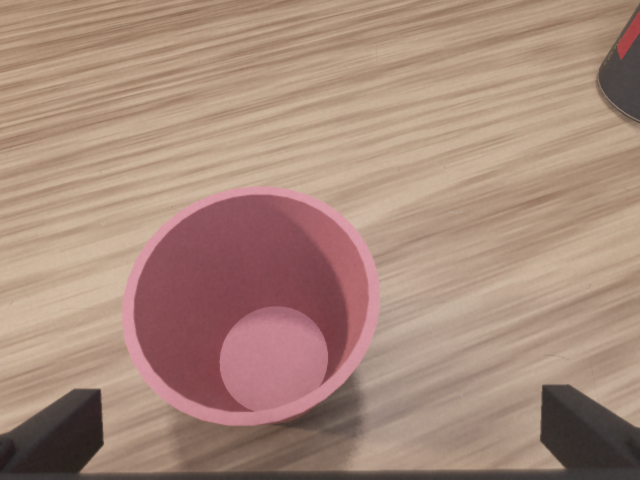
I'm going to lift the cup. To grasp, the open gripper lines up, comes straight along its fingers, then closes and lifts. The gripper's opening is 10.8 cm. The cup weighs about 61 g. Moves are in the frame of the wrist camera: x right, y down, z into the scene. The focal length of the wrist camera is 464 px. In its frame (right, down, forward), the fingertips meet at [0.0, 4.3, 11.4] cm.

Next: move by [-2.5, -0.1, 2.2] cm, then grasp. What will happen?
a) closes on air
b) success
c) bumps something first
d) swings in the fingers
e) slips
e
